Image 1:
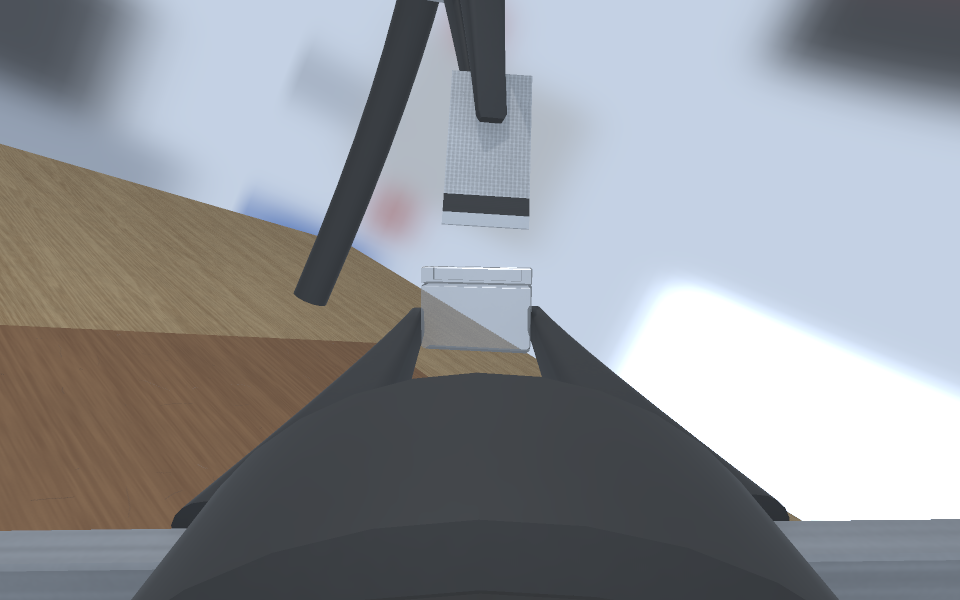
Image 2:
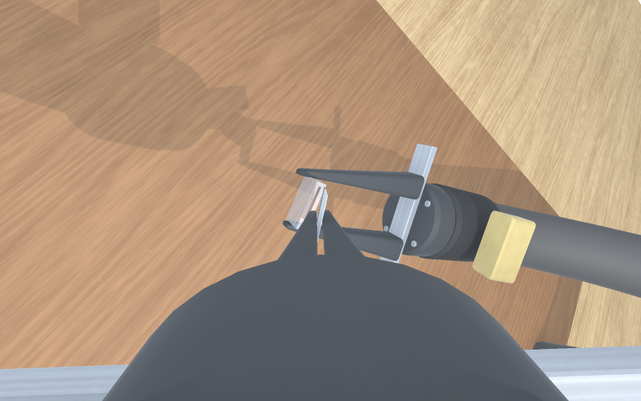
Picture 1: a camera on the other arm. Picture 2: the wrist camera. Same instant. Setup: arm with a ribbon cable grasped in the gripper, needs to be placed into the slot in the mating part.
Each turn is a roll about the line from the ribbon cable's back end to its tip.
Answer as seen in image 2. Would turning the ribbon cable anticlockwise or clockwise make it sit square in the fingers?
Anticlockwise
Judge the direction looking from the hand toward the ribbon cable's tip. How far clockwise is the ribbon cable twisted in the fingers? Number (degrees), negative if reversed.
+15
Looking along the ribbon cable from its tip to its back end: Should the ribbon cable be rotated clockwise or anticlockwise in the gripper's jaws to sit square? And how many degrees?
Clockwise, 15 degrees
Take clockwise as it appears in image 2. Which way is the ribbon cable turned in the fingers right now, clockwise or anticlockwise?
Clockwise
